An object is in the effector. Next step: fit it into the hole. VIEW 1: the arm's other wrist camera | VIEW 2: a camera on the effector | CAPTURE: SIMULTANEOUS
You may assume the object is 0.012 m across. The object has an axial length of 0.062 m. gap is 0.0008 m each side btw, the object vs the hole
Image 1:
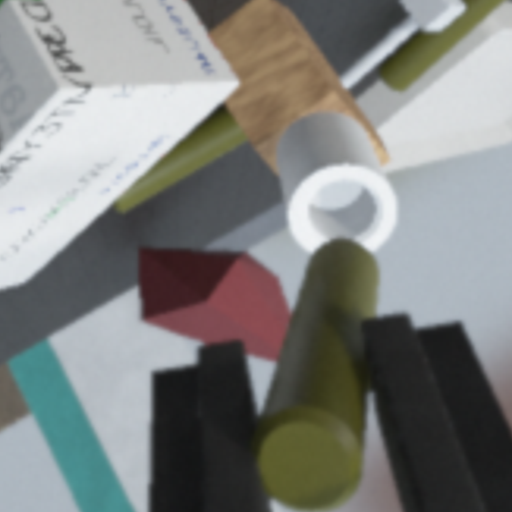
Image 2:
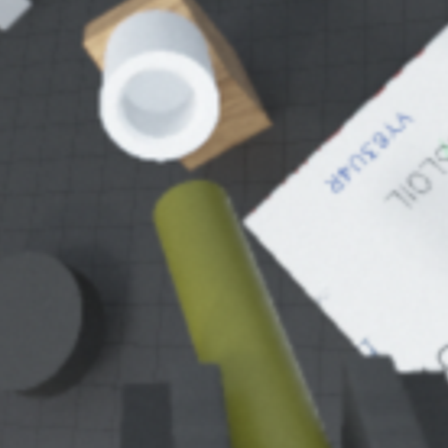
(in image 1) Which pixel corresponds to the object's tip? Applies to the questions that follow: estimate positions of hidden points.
x=343, y=270
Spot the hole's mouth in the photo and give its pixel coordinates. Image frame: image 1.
x=342, y=213
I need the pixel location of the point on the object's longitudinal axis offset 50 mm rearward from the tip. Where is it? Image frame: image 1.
x=315, y=410
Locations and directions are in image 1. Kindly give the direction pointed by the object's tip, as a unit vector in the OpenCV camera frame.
[0.24, -0.10, 0.97]
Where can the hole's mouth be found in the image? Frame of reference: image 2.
x=159, y=106
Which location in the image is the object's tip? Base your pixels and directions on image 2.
x=189, y=204
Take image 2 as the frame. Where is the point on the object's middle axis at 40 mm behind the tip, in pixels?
x=269, y=423
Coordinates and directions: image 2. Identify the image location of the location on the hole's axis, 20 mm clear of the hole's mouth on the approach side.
x=162, y=153
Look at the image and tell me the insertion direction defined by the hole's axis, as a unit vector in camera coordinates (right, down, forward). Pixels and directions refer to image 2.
[0.00, -0.33, 0.94]
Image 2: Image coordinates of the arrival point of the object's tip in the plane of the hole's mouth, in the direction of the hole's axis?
x=182, y=134
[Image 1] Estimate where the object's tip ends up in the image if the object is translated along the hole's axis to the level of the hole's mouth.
x=319, y=191
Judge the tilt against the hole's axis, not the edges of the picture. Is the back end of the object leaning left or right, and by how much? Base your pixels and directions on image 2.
Right, 10°
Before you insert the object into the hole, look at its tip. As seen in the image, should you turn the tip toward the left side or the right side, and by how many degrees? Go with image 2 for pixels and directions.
The right side, 10 degrees
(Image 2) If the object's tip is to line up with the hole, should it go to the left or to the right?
left
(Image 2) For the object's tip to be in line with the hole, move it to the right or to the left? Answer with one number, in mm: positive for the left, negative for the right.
+3.6
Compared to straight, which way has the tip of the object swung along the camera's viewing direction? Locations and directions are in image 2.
Toward the camera
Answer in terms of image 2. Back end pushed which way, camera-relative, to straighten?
Toward the camera.
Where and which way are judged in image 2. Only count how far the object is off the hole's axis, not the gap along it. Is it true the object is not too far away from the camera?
No
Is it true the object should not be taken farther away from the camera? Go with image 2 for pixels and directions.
Yes
